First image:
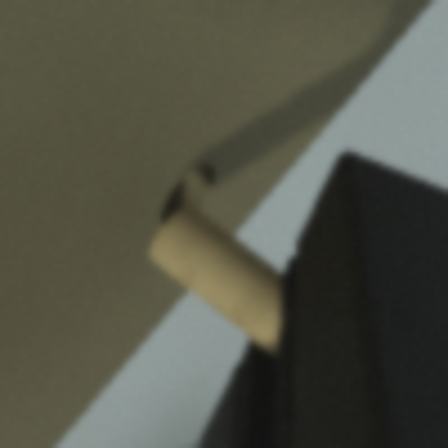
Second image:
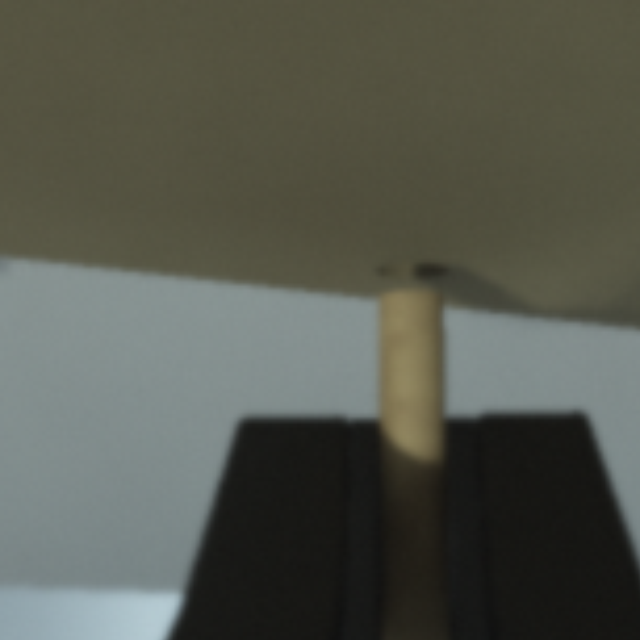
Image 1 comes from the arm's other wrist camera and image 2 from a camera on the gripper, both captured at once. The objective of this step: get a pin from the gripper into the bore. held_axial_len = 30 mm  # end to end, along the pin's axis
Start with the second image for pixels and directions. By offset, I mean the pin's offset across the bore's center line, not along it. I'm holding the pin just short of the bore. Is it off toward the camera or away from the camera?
It's off toward the camera.
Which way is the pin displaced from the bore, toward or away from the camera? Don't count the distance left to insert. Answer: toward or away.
toward
